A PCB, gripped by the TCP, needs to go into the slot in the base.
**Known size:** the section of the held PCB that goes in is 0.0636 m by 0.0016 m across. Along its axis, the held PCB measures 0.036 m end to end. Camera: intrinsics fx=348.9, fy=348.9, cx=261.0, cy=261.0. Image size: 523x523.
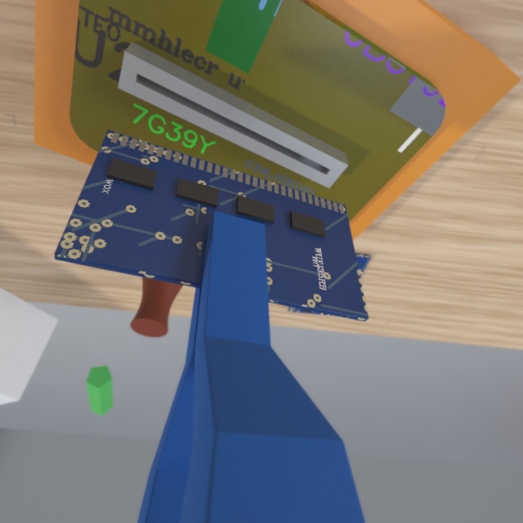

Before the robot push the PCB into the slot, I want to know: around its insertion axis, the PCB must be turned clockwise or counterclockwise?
Clockwise
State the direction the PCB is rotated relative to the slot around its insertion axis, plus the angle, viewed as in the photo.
counterclockwise, 5°
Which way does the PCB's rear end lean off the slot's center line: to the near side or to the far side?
Far side
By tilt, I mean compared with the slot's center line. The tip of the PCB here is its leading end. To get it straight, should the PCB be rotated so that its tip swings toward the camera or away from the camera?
Away from the camera
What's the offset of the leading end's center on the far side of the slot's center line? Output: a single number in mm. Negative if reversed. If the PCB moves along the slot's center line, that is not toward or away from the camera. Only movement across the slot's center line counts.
-1.6
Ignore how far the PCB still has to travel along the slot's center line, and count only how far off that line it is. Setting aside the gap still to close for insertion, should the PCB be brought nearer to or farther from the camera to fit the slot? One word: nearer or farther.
farther
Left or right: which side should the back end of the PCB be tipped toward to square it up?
Left
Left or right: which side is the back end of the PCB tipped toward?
Right
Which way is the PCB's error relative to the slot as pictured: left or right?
Right
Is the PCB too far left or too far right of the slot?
right
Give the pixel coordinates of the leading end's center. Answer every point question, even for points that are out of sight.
x=238, y=173
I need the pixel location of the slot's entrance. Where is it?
x=241, y=129
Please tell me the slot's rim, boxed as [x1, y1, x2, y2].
[136, 74, 329, 174]
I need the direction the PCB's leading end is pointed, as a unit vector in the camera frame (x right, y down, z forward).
[-0.01, -0.81, 0.59]
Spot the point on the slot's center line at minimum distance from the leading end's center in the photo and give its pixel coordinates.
x=233, y=177
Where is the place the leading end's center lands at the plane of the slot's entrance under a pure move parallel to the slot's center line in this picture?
x=245, y=125
